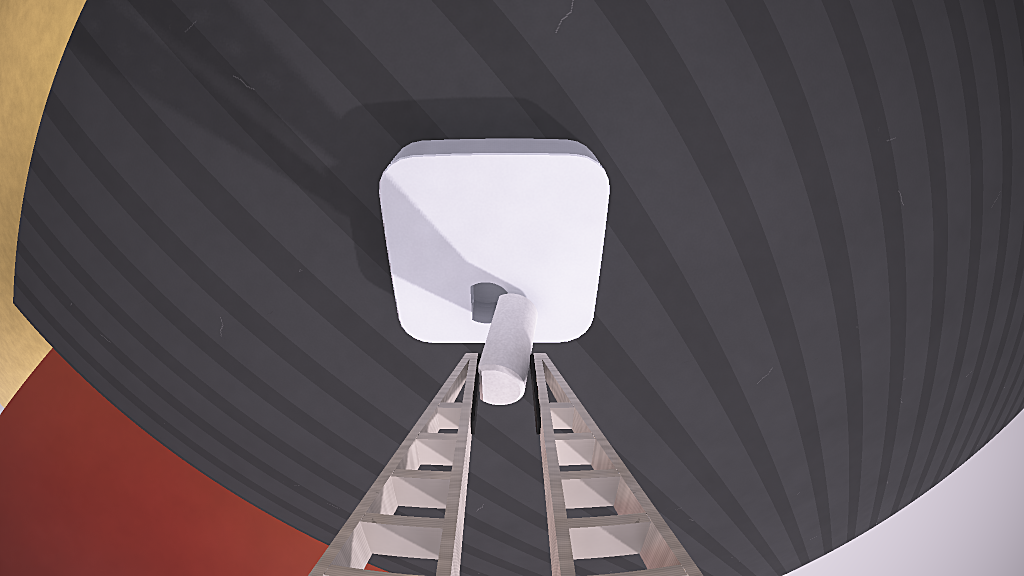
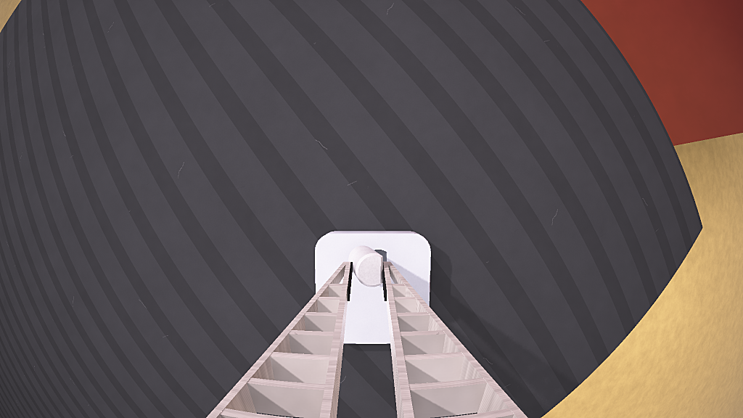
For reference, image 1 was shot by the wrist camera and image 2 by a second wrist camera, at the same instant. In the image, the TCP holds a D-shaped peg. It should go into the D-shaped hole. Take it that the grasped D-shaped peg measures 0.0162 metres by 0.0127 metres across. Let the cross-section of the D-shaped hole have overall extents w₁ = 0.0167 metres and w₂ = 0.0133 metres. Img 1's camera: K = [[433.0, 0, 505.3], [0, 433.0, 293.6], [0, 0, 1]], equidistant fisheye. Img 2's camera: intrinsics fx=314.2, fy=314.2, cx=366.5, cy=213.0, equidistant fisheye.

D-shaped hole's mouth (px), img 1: x=486, y=303
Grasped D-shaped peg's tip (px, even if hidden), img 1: x=513, y=311
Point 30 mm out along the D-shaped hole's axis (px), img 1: x=483, y=366
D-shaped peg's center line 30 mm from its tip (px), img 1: x=498, y=375
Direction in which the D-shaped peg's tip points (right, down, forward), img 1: [0.16, -0.57, 0.81]
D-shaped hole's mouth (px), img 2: x=378, y=263
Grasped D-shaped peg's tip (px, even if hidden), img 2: x=362, y=259
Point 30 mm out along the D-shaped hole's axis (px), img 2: x=379, y=275
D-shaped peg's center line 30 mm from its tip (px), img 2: x=371, y=268
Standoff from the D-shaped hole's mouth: 0.8 mm
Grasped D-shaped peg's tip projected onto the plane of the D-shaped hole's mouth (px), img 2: x=362, y=259
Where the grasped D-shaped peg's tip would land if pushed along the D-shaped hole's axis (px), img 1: x=513, y=310

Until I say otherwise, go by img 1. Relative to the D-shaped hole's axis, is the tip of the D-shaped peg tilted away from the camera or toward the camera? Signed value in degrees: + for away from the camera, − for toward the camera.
-0.9

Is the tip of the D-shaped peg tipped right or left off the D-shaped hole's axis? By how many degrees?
Right, 9.8°

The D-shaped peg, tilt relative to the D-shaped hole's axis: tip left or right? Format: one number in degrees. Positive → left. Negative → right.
-9.8

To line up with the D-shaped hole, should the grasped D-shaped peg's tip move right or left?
Left

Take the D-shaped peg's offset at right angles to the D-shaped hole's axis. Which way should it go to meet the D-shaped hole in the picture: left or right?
Left

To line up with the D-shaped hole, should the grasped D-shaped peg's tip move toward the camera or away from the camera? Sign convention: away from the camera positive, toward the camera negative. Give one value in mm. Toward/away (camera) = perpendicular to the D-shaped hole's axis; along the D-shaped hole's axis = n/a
-2.6

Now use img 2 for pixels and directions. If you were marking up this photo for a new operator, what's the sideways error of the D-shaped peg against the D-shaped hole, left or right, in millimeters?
Left, 9.2 mm

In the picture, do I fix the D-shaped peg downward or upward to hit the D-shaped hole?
Fix it downward in the picture.
